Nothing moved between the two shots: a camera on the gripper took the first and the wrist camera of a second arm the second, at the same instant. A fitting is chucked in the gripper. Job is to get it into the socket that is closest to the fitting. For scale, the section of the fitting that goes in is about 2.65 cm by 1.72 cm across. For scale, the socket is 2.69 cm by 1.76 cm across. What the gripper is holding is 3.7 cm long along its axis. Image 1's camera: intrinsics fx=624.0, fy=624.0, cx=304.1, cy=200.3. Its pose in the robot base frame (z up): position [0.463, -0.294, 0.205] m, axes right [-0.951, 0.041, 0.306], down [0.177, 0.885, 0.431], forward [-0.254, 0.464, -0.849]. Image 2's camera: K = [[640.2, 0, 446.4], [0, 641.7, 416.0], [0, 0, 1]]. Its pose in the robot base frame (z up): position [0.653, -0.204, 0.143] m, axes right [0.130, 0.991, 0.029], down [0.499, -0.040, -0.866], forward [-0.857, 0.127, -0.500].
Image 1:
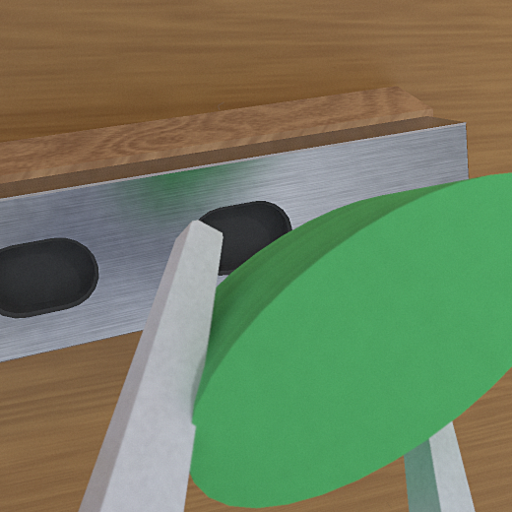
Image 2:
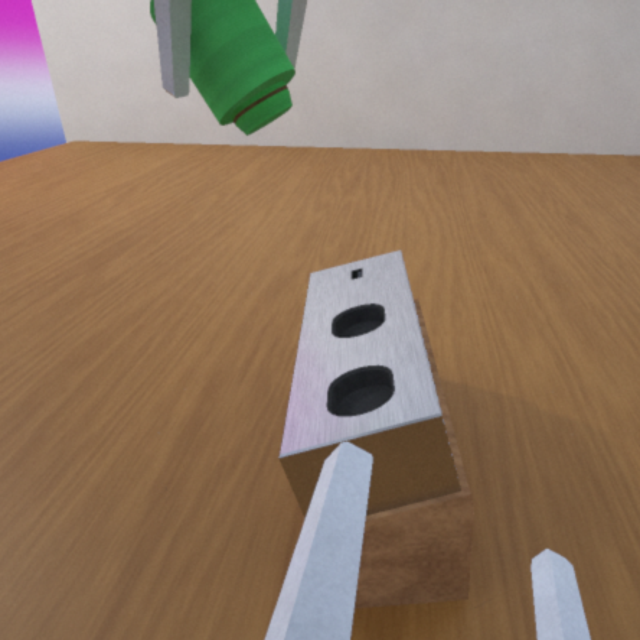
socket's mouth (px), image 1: [242, 238]
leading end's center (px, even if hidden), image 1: [306, 299]
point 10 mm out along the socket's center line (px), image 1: [249, 248]
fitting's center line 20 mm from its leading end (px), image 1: [353, 310]
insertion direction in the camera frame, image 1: [-0.29, -0.20, 0.94]
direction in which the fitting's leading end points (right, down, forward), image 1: [-0.33, 0.07, 0.94]
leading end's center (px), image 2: [269, 121]
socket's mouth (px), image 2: [358, 320]
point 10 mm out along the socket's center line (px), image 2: [350, 293]
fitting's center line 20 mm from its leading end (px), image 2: [228, 52]
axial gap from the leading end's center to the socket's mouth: 67.7 mm
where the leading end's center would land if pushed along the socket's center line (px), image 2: [337, 326]
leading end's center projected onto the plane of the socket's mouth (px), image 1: [234, 212]
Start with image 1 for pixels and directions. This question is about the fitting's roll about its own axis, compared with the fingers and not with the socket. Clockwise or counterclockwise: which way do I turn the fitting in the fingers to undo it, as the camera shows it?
counterclockwise
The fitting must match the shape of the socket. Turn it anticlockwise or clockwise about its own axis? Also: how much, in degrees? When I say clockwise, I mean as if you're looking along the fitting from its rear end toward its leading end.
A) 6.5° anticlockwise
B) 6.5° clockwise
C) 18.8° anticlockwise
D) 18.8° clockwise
D
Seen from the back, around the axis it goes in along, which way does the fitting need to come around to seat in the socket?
Clockwise
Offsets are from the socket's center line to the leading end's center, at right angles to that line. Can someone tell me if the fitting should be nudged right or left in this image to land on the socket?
It should be nudged right.
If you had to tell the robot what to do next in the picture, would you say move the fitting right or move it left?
I'd say move it right.
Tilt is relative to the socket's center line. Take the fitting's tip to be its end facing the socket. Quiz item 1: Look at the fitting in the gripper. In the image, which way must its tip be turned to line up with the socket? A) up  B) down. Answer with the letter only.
A
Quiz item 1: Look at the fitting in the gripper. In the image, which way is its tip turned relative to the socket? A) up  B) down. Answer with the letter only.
B
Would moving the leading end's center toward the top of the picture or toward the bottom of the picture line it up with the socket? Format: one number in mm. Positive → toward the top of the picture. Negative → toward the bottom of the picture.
-7.4
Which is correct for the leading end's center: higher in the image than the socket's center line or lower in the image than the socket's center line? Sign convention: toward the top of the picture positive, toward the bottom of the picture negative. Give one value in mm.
7.4
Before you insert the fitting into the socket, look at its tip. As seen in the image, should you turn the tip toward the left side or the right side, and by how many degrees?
The right side, 2.9 degrees
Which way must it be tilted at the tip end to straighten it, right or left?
right
